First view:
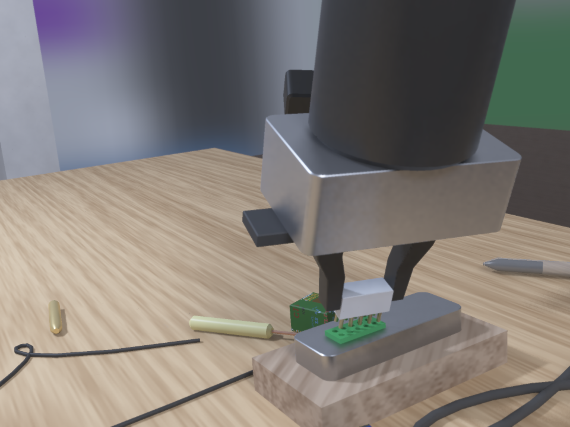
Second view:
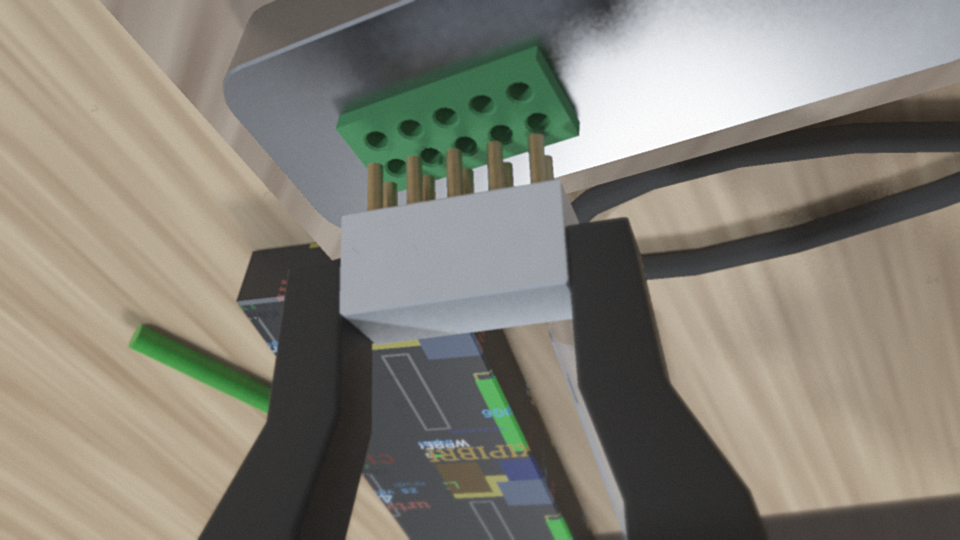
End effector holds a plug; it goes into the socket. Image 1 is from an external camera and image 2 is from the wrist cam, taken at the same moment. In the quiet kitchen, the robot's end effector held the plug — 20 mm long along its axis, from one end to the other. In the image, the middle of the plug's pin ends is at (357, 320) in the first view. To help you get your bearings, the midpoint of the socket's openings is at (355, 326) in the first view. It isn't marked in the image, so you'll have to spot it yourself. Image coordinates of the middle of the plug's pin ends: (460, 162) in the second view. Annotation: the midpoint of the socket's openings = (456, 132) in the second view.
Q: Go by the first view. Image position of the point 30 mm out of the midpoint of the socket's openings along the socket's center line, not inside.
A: (352, 269)
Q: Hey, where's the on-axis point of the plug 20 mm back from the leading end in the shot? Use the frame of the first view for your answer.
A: (363, 287)
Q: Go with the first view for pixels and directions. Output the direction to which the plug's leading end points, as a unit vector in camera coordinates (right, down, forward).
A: [-0.09, 0.86, 0.50]
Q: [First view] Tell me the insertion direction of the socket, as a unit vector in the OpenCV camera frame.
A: [0.07, 0.97, 0.25]
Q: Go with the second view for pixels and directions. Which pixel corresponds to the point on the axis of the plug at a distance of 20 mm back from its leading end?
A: (465, 313)
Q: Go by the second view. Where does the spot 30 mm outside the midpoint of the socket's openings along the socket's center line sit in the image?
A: (421, 322)
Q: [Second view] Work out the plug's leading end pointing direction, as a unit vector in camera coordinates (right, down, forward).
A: [-0.04, -0.91, 0.40]
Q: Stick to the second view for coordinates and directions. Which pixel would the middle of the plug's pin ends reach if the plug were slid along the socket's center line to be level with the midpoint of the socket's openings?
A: (463, 141)
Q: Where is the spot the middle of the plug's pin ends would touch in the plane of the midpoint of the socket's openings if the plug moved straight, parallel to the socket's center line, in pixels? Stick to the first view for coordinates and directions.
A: (357, 327)
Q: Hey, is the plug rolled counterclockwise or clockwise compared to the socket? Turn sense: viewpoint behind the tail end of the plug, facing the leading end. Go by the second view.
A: clockwise
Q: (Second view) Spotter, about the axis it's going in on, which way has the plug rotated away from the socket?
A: Clockwise
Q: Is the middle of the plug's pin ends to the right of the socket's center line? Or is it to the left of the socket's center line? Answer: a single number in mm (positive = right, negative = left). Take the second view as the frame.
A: 1.1
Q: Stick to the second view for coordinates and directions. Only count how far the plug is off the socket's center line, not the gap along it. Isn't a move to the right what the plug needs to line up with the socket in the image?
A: No
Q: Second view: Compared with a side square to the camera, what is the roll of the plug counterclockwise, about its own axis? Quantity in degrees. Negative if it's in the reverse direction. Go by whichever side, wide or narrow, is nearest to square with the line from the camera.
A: 16
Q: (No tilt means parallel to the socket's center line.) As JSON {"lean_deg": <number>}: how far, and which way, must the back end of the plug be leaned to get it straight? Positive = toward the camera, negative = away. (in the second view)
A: {"lean_deg": 15}
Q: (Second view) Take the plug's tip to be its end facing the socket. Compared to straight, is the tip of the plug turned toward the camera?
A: Yes
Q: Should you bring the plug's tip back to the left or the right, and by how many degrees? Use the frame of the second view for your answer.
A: The right, 10°
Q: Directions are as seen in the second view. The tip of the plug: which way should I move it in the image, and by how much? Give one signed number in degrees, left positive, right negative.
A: -10°
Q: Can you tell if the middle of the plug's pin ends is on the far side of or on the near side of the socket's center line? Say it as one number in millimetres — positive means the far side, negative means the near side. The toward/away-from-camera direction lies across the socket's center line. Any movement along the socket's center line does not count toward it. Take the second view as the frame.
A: 1.4
